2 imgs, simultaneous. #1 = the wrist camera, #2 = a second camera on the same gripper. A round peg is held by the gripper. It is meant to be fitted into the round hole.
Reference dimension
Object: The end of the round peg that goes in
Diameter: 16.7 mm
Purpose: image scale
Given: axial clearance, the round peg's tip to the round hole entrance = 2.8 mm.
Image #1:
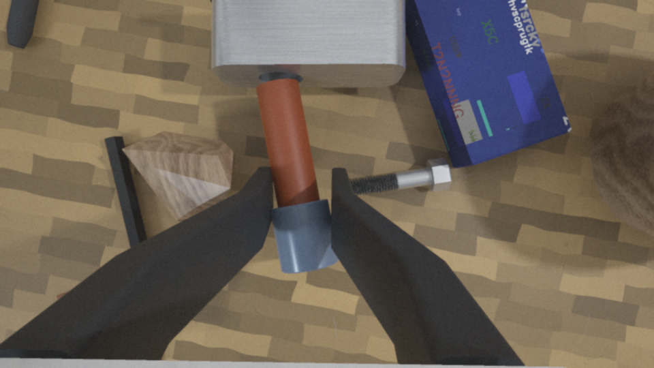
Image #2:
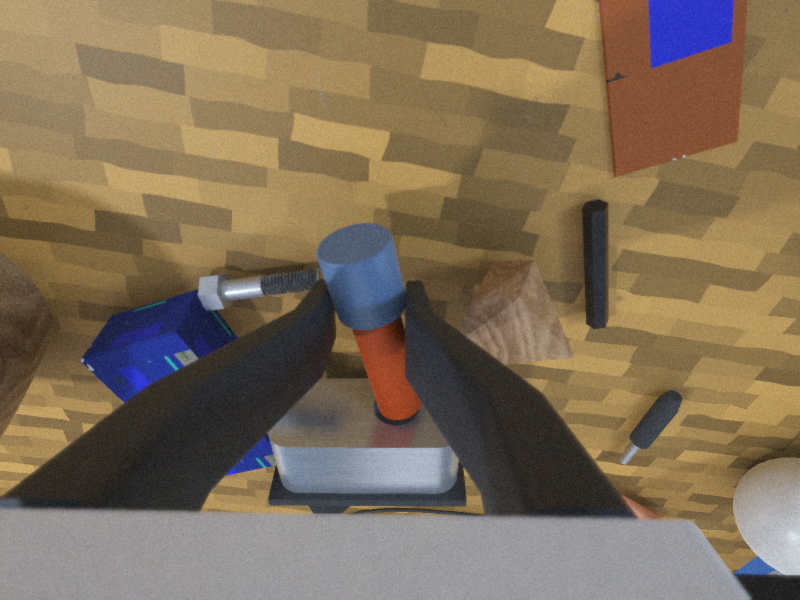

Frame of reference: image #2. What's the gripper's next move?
Tilt the round peg's back end 10° right, pivoting on its leading end. Shift the round peg 0.1 cm left. Then guide it straight in.
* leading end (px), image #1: (277,85)
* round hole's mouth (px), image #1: (280,78)
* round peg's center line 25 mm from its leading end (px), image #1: (288,148)
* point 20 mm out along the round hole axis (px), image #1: (281,129)
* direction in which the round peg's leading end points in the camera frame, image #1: [-0.18, -0.98, 0.02]
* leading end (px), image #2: (399,402)
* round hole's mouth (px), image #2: (396,406)
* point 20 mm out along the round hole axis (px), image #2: (395,370)
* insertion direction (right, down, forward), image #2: [0.01, 0.78, 0.62]
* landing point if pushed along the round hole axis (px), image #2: (399,406)
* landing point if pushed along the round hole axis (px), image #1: (277,78)
